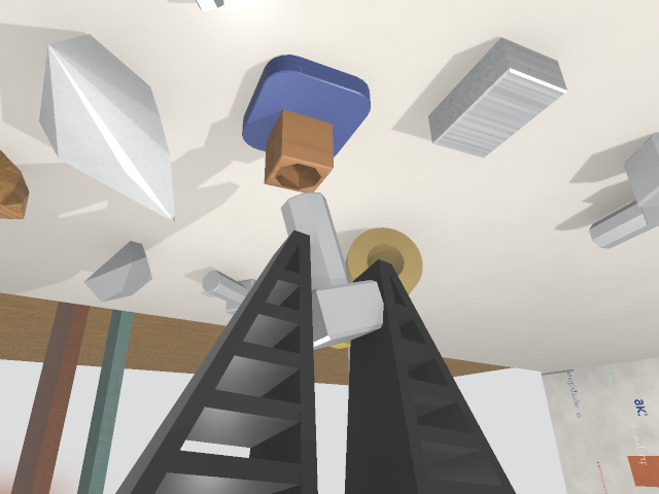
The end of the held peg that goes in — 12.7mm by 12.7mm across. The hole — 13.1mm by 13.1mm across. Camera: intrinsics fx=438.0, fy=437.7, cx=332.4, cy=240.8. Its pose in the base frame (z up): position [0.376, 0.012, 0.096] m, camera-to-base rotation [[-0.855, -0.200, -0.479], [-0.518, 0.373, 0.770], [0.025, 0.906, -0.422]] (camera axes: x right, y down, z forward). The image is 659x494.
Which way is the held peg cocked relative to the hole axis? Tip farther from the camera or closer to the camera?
Closer

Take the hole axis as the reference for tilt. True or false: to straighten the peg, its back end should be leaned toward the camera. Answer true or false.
true

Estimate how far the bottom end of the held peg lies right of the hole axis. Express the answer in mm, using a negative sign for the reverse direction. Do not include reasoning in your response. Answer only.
1.6

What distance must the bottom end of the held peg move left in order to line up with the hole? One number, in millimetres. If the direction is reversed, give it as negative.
1.6

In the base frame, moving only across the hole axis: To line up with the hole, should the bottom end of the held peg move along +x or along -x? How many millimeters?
1.7 mm +x

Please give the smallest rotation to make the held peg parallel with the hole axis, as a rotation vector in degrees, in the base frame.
[-1, 16, 0]

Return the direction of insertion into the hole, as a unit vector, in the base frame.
[0.00, 0.00, -1.00]

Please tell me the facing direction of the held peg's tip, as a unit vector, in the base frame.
[0.28, 0.02, -0.96]

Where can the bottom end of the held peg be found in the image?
[303, 202]

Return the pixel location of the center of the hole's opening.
[298, 177]

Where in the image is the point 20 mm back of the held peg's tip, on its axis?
[321, 265]

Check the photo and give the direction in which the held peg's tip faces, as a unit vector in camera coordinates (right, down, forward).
[-0.27, -0.92, 0.29]

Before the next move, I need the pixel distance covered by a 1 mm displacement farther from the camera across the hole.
1.8

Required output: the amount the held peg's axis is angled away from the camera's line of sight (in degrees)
67

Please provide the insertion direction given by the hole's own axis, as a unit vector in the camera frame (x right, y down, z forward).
[-0.02, -0.91, 0.42]

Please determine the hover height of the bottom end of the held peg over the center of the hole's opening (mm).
8.3

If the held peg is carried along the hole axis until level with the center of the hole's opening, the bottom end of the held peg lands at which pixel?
[303, 178]
